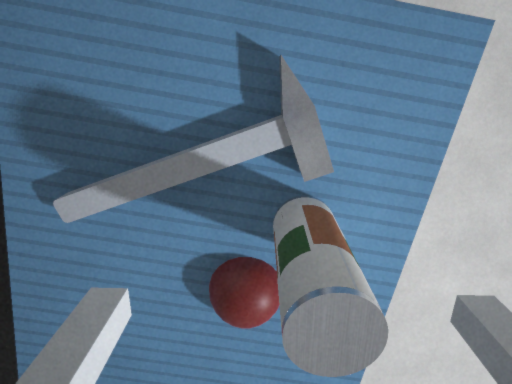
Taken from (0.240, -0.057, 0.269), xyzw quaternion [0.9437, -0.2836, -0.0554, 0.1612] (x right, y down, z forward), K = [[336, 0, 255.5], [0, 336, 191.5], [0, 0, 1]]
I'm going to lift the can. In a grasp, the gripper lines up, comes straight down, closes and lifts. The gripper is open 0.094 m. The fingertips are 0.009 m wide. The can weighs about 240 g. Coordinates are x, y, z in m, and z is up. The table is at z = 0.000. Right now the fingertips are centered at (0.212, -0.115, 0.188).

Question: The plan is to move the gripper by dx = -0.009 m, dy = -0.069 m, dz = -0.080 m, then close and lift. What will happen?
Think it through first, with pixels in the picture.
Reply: Open fingertips: (246, 303) and (409, 306)
Their height above the table: 0.108 m
Way in: clear.
The fingers overlap it by 0.026 m from their tips.
Width at the pads: 0.052 m
Once gripped, the pads press on it head-on.
Weight: about 240 g
Center of mass: (314, 265), 0.001 m horizontally from the middle of where it's gripped
The pads can hold that.
Answer: It's held firmly, and lifts cleanly.

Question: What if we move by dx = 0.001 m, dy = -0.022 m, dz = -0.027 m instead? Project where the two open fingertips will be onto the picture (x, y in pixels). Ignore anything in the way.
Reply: (193, 294) and (438, 299)

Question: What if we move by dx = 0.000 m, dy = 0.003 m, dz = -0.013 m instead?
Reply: (139, 270) and (428, 276)
